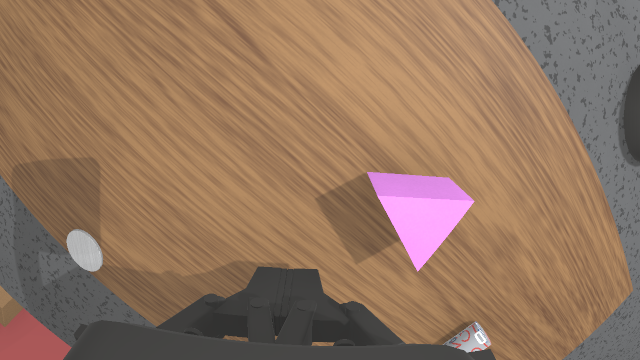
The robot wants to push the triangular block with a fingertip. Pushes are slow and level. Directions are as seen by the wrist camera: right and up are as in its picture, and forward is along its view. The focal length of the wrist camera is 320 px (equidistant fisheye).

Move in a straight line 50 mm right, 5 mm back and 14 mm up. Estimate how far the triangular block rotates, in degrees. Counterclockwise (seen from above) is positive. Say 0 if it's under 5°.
54

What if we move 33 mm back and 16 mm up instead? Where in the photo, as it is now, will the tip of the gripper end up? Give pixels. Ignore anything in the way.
(274, 261)
